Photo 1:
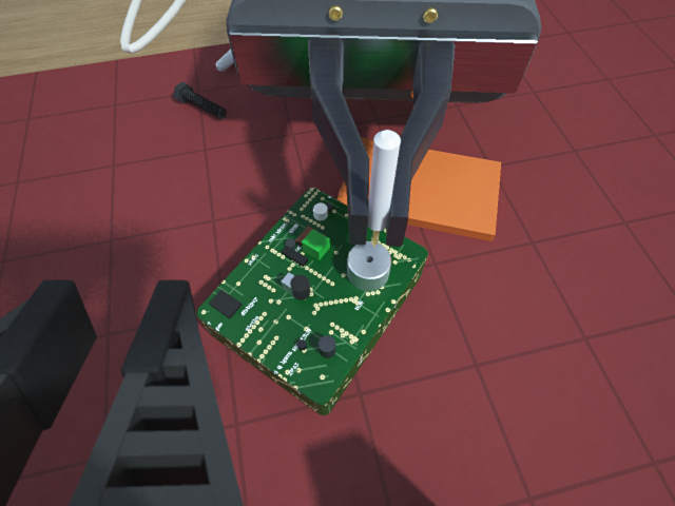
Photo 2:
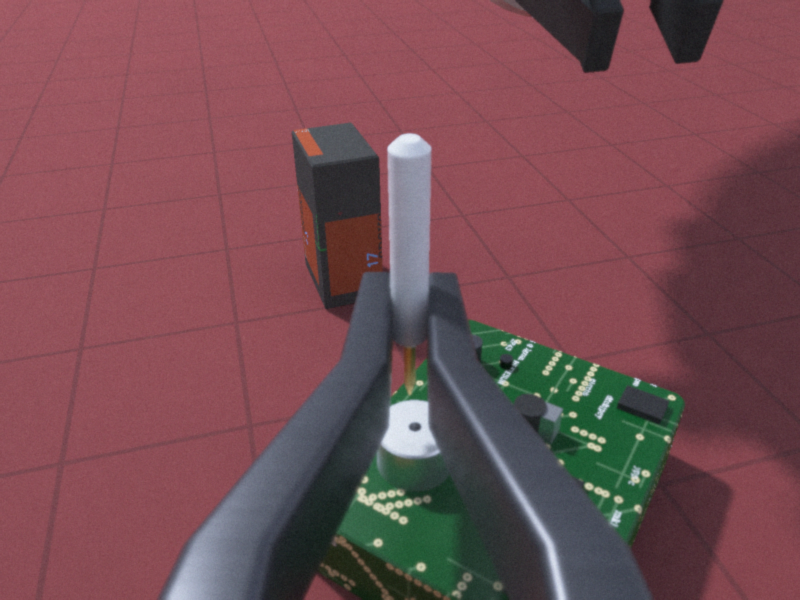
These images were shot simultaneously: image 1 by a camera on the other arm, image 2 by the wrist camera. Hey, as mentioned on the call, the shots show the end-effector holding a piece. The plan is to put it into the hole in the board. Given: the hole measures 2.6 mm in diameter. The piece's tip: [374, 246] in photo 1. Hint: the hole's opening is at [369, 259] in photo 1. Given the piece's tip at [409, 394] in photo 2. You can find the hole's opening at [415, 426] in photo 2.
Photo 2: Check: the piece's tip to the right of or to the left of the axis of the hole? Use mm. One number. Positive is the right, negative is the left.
-1
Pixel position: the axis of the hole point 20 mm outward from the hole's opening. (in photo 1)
[373, 227]
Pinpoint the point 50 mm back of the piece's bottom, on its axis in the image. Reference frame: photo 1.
[387, 135]
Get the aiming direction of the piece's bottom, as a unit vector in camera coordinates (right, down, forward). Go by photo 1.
[0.01, 0.51, 0.86]
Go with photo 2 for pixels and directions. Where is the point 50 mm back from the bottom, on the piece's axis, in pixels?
[409, 140]
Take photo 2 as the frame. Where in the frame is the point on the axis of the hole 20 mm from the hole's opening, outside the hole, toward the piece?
[415, 347]
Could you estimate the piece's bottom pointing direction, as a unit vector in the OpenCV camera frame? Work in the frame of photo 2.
[0.01, 0.81, 0.58]
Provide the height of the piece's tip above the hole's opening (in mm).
8 mm
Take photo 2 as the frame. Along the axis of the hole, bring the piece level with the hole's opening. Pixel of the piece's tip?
[409, 426]
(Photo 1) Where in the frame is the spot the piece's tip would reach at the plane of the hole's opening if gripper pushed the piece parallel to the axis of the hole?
[372, 259]
